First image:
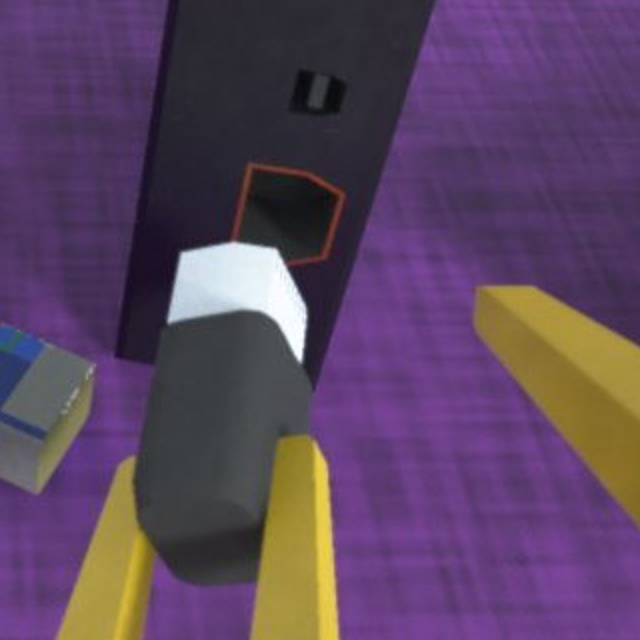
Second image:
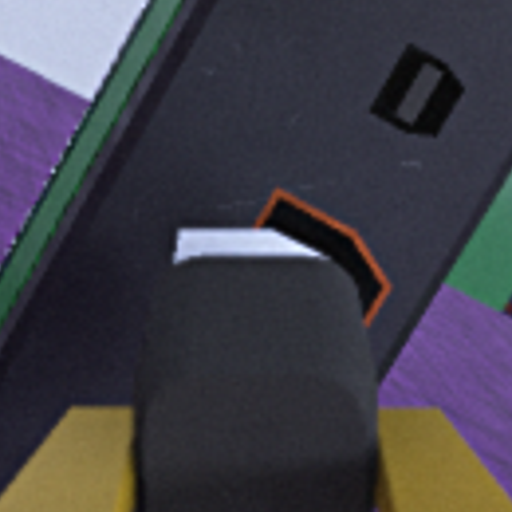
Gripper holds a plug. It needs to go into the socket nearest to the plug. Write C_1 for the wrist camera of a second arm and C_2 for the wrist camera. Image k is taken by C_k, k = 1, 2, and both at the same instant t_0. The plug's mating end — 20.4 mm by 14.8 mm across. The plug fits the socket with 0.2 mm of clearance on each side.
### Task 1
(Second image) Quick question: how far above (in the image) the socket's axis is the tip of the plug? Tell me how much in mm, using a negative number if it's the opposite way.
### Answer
3

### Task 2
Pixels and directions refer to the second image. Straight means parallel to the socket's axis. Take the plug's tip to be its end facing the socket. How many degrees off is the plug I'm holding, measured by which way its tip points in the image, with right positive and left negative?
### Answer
2°

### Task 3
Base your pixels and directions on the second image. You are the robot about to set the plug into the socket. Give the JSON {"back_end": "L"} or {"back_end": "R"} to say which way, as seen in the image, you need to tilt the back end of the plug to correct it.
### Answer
{"back_end": "R"}

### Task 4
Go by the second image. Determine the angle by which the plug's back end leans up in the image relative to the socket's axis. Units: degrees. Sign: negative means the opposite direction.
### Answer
0

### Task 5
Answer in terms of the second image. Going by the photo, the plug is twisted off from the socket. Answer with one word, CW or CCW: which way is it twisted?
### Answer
CCW

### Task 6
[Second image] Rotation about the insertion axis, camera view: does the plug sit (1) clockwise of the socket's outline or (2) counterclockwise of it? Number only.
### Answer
2

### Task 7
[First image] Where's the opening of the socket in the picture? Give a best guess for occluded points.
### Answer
(286, 219)

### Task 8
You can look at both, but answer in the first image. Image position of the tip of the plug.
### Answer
(247, 287)

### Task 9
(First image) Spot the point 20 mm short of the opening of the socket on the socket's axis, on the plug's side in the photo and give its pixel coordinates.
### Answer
(280, 303)

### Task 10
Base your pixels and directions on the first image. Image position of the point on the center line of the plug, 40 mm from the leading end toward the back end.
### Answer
(217, 488)

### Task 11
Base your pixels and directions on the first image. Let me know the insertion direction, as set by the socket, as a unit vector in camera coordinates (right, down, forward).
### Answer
[0.18, -0.68, 0.71]

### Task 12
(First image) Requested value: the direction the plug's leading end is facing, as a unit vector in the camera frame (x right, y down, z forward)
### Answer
[0.22, -0.69, 0.70]

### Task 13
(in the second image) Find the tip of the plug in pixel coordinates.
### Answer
(255, 328)

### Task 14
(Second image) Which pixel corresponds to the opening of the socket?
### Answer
(291, 310)

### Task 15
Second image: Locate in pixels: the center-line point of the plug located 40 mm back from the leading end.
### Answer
(255, 458)

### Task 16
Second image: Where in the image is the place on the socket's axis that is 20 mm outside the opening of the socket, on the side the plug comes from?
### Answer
(303, 361)

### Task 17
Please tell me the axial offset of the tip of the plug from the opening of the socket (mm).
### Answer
18 mm

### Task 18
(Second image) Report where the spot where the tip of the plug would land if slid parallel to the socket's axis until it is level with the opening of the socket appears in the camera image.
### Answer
(248, 286)

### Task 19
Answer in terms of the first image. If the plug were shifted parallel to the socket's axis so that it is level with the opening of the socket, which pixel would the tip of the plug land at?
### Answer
(254, 213)
